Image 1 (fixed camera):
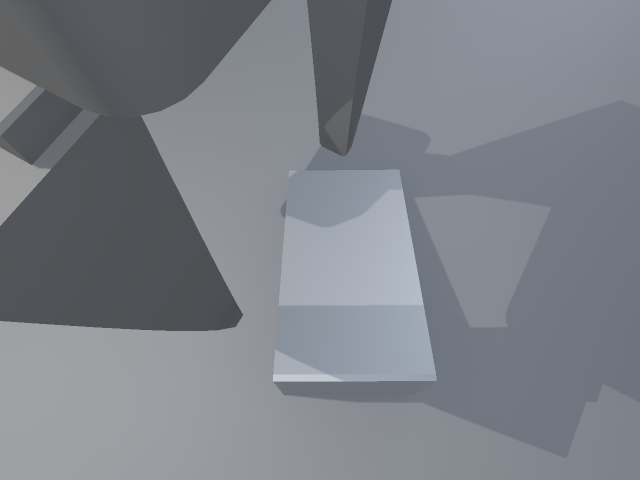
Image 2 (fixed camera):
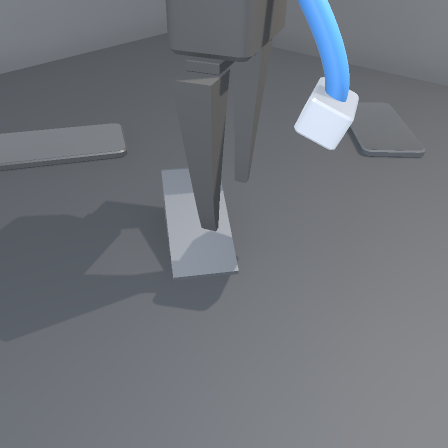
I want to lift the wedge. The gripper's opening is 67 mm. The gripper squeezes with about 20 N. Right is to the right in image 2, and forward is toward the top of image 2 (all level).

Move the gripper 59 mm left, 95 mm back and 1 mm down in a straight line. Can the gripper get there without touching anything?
Yes.
